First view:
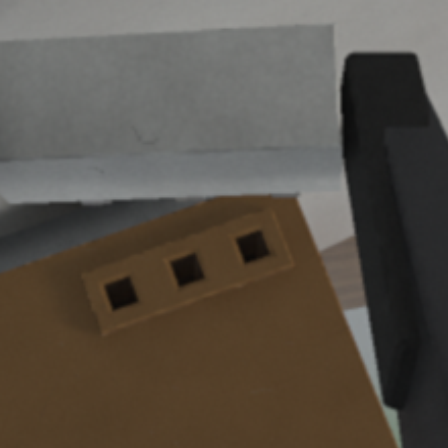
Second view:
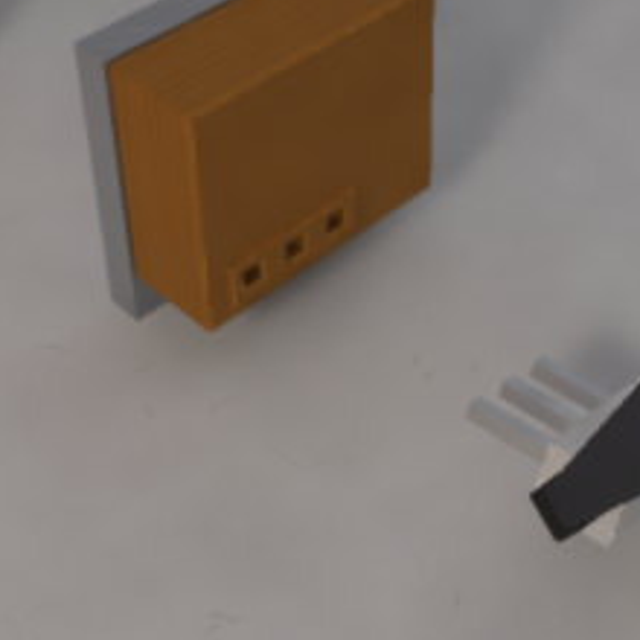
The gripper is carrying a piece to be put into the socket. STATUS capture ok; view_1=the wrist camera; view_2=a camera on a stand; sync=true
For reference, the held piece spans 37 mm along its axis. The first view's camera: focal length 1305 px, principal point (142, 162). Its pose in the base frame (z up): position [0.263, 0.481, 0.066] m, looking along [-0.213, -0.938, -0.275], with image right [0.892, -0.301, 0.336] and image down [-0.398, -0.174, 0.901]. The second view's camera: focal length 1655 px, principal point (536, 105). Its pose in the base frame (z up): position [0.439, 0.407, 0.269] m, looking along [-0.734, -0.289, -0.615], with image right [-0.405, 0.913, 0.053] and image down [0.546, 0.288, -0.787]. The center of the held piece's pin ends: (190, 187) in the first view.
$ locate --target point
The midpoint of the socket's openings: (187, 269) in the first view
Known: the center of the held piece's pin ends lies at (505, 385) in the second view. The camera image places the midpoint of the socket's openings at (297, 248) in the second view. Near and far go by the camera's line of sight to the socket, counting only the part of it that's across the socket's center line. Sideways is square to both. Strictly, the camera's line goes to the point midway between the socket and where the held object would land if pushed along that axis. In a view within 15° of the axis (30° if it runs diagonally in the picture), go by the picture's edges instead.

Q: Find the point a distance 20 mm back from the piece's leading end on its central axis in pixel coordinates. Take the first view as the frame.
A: (172, 141)

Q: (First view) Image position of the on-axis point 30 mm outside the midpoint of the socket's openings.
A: (189, 227)

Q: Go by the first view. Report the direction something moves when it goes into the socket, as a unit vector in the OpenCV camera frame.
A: [0.02, 0.28, 0.96]

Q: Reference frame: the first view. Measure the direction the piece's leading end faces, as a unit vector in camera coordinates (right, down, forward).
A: [0.14, 0.27, 0.95]

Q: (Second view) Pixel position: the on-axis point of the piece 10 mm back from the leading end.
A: (547, 410)

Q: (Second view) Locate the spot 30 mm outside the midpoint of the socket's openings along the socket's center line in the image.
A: (396, 319)

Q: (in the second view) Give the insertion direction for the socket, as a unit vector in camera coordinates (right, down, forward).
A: [-0.75, -0.44, 0.50]

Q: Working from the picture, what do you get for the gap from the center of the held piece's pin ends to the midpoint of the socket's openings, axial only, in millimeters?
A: 59.4

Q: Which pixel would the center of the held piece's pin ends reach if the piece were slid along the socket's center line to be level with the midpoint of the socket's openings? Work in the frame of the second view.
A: (300, 241)

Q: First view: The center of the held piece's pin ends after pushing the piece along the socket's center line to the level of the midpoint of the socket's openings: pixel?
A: (185, 280)

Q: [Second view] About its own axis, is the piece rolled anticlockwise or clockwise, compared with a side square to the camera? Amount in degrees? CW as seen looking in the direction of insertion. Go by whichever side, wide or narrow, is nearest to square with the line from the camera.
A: 34 degrees anticlockwise

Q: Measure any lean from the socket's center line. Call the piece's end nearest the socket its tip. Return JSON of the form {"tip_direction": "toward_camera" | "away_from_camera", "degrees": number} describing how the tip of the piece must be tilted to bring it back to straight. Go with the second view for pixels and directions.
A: {"tip_direction": "away_from_camera", "degrees": 5}

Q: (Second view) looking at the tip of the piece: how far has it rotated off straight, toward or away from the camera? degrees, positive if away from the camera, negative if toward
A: -5°

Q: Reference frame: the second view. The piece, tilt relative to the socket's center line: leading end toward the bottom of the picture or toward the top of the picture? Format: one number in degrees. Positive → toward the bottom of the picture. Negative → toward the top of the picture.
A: 4

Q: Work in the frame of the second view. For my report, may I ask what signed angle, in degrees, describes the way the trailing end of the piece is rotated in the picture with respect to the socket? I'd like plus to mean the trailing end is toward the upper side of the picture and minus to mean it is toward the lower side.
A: +4°

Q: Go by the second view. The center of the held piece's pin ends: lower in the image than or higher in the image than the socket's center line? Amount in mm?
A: 1.8 mm higher

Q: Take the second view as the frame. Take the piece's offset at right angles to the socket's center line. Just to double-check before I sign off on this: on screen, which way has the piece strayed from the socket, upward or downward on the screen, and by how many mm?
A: Upward, 1.8 mm

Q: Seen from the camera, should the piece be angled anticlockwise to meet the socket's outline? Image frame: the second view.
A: Yes

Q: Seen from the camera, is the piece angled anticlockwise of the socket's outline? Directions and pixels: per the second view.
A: No

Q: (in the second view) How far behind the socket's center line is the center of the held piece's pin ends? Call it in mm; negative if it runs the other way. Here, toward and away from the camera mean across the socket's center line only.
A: -0.9

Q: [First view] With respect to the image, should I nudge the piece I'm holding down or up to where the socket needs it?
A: up

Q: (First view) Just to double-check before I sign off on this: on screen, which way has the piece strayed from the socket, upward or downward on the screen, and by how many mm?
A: Downward, 1.9 mm
